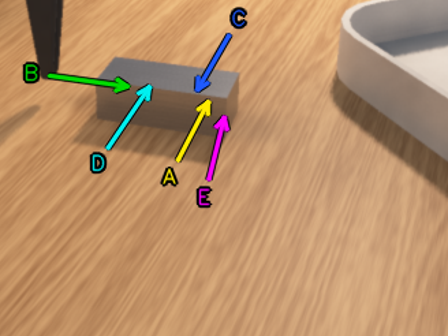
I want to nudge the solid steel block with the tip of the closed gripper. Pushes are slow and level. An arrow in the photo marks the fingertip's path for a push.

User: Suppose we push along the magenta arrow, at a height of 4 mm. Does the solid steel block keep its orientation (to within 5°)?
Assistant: No
